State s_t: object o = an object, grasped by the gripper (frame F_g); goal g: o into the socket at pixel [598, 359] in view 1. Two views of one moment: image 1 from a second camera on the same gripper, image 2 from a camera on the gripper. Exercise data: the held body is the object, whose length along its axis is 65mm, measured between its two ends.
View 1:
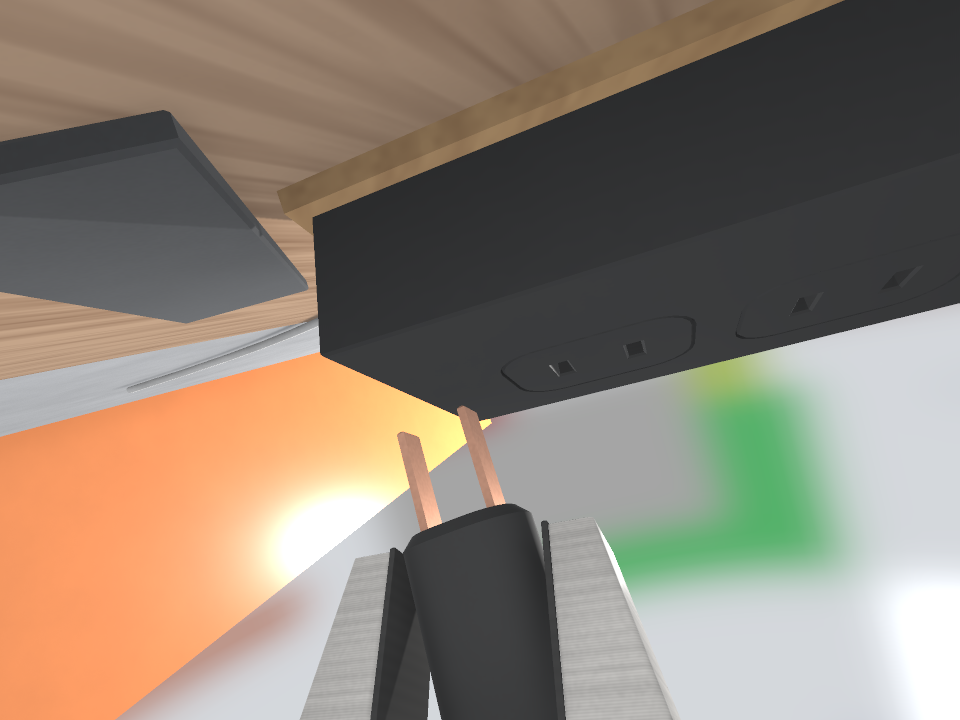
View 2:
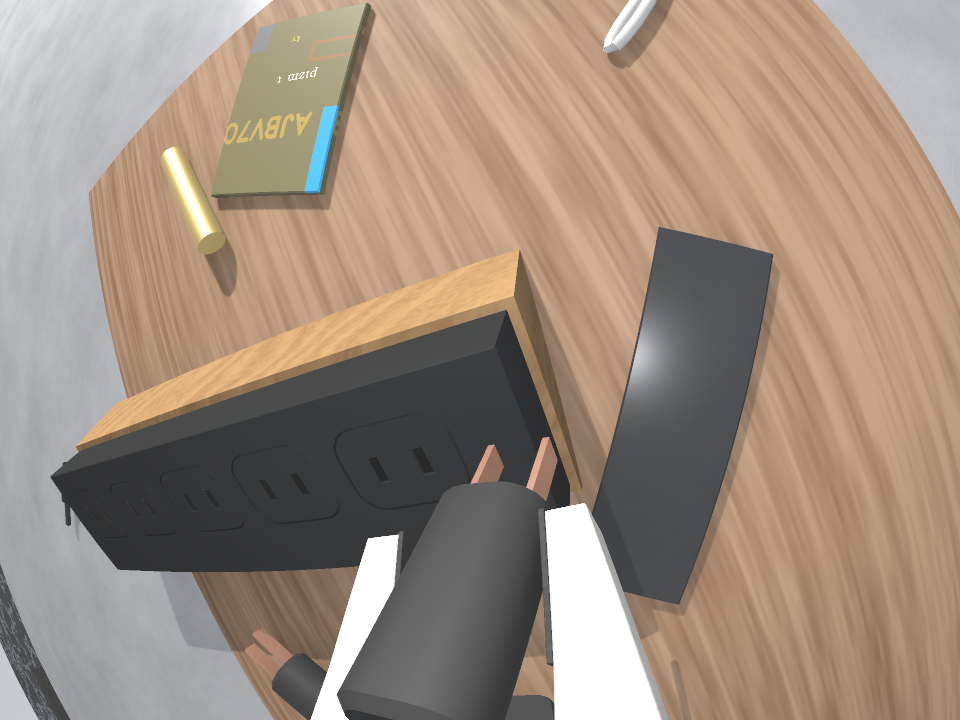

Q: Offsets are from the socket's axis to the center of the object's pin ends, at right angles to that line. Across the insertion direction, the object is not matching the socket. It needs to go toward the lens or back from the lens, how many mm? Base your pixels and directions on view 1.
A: Toward the lens, 7 mm.
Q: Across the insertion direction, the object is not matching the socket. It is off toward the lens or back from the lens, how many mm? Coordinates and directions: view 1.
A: Back from the lens, 7 mm.
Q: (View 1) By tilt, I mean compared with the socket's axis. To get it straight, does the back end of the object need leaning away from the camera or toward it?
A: Away from the camera
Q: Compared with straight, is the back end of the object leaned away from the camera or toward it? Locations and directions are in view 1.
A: Toward the camera
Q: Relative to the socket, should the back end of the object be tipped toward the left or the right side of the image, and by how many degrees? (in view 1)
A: Toward the left side, 8 degrees
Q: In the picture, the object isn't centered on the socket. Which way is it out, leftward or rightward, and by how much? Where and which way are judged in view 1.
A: Leftward, 31 mm
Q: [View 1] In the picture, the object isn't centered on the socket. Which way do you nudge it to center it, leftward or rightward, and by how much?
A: Rightward, 31 mm
